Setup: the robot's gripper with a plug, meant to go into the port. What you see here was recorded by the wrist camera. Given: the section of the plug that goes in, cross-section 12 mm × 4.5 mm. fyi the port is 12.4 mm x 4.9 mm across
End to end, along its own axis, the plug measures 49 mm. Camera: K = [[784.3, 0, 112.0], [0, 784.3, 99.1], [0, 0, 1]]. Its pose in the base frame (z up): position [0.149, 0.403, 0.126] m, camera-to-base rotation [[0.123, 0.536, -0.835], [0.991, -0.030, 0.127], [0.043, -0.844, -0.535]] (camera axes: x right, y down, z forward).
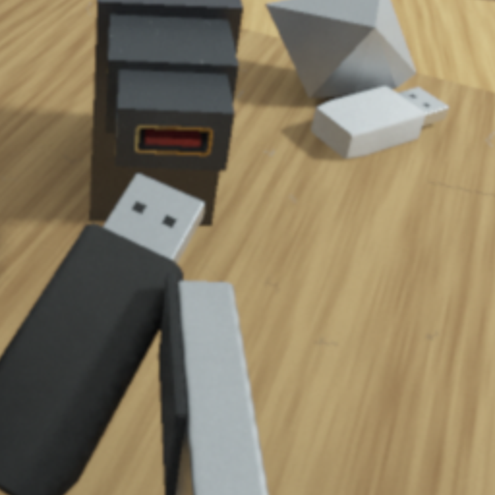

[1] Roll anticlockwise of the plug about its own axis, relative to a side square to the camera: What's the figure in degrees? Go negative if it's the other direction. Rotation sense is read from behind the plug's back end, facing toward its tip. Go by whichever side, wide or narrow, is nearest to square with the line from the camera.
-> 15
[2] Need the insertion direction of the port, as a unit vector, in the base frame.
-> [-0.99, 0.14, 0.00]
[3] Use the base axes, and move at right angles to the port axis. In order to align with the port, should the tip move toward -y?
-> No
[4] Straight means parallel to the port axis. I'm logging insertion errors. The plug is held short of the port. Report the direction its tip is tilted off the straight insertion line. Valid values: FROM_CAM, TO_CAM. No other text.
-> TO_CAM
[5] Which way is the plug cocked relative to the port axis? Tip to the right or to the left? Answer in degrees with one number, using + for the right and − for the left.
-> 30
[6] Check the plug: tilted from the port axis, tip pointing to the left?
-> No
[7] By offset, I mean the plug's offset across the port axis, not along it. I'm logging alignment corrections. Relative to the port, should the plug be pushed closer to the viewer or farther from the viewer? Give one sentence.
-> It should be pushed closer to the viewer.
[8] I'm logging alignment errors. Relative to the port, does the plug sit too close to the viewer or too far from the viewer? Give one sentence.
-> It sits too far from the viewer.
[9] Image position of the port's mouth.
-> (173, 140)
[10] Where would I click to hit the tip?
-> (170, 194)
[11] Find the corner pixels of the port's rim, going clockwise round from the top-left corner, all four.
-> (138, 127), (210, 130), (207, 153), (137, 150)
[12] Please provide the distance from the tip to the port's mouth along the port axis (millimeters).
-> 13
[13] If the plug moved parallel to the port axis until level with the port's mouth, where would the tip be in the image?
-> (166, 146)
